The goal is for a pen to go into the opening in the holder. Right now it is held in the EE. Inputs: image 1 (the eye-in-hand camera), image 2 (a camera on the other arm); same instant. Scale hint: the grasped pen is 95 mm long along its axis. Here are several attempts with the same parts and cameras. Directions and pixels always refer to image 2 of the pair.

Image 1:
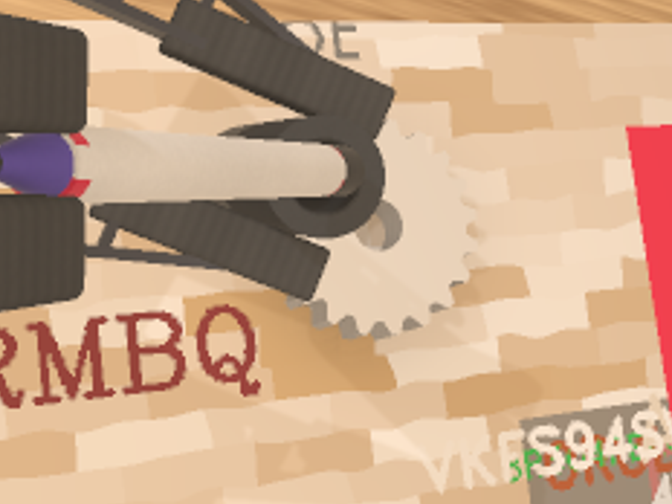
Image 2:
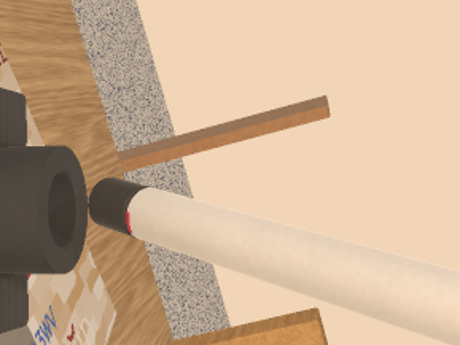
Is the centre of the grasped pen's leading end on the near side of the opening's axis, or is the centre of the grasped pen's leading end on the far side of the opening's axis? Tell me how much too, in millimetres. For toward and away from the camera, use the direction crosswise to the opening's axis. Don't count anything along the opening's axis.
1 mm to the far side

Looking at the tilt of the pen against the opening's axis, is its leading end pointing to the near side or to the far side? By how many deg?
32° to the far side

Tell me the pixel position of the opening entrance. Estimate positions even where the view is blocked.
x=64, y=209

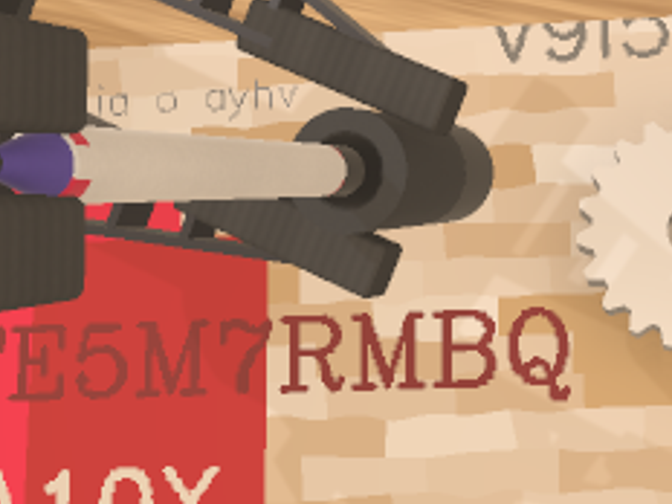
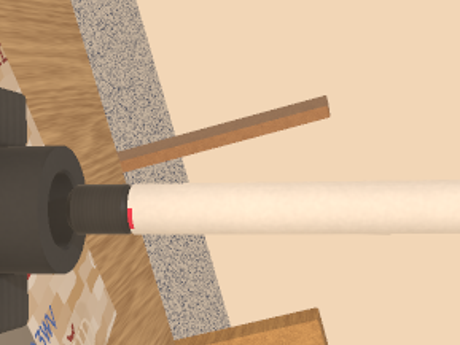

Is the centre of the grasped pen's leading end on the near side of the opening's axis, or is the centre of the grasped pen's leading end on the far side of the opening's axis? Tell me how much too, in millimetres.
0 mm

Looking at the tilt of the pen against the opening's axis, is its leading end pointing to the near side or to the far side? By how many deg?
0°

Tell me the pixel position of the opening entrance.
x=64, y=209

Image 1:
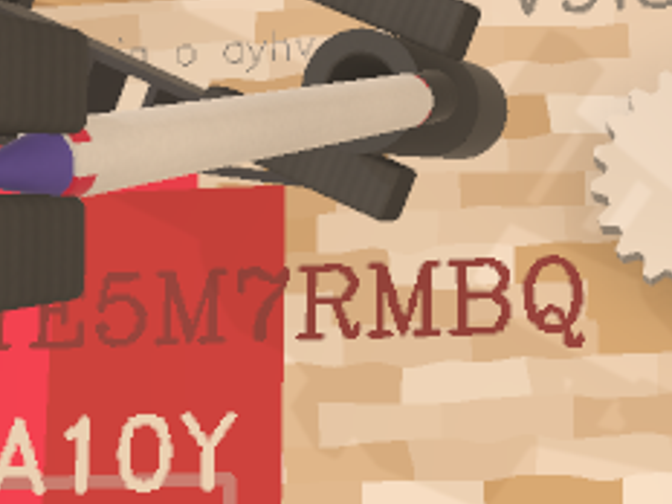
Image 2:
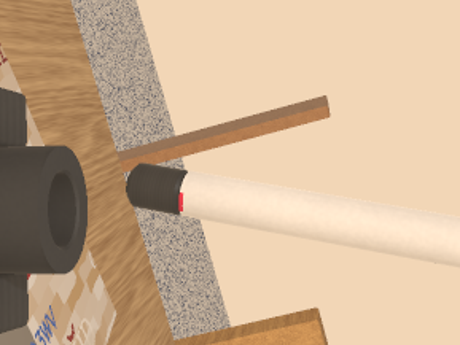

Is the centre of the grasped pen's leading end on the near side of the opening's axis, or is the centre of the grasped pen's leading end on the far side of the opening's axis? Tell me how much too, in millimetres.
13 mm to the far side

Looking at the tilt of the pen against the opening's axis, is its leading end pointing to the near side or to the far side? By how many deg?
6° to the far side

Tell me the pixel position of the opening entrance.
x=64, y=209
